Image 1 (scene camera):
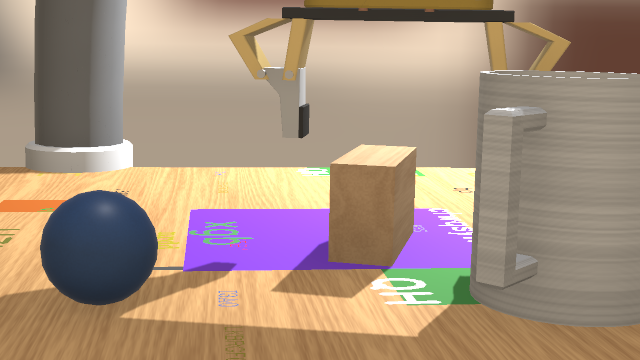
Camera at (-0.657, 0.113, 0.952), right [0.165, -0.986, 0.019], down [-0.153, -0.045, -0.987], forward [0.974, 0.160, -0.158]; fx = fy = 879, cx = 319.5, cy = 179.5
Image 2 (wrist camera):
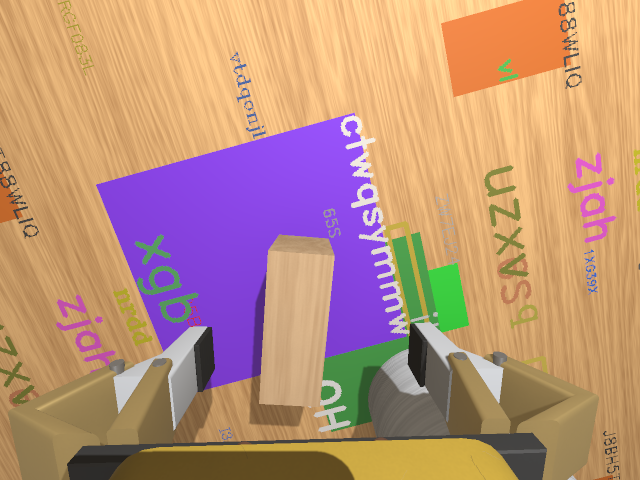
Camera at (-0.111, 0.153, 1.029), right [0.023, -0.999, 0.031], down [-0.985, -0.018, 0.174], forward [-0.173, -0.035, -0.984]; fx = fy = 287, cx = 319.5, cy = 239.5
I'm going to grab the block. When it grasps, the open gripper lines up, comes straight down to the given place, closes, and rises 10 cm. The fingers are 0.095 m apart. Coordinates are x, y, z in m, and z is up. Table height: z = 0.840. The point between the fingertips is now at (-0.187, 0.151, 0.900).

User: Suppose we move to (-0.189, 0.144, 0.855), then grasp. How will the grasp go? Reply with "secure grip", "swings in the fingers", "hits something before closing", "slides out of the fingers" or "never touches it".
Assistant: secure grip

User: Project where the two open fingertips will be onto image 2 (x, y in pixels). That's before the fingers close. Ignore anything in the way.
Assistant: (247, 313) and (395, 310)

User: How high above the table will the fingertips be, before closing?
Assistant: 0.015 m

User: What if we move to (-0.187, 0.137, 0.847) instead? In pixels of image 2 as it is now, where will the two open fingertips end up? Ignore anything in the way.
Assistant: (260, 304) and (401, 302)

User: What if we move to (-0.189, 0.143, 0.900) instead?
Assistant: (230, 352) and (423, 349)
